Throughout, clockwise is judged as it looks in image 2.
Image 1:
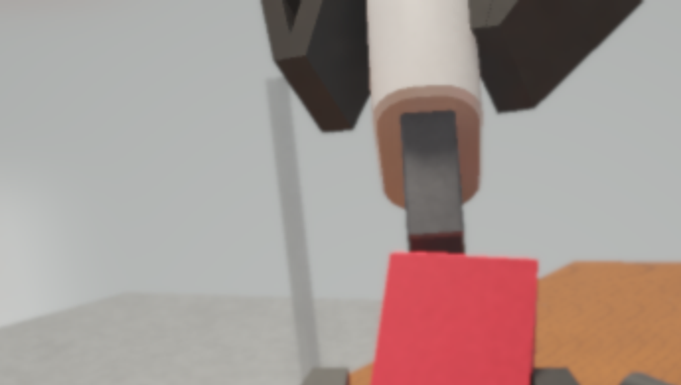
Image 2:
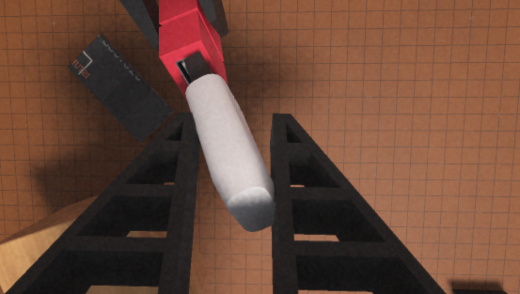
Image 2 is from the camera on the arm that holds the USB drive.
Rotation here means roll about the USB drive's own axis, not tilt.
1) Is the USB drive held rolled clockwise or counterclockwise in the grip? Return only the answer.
counterclockwise
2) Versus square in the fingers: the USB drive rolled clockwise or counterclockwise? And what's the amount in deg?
counterclockwise, 24°
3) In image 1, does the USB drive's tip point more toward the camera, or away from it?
toward
